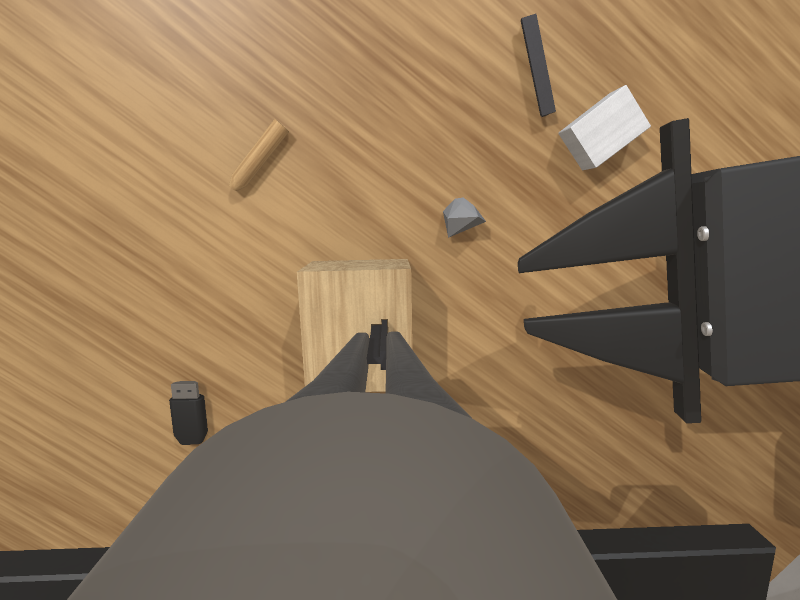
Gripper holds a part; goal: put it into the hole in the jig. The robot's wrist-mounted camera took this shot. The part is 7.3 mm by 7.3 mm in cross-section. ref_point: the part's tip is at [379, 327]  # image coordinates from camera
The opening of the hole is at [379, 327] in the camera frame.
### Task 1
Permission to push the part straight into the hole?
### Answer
Yes. It's lined up and straight, so push it straight in.
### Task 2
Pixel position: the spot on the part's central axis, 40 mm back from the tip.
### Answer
[377, 355]
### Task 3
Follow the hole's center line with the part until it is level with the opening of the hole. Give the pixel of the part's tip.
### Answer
[379, 327]
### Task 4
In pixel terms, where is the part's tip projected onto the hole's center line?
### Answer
[379, 327]
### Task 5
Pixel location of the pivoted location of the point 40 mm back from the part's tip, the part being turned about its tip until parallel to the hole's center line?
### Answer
[377, 356]
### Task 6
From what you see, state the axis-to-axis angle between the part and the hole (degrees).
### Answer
0°
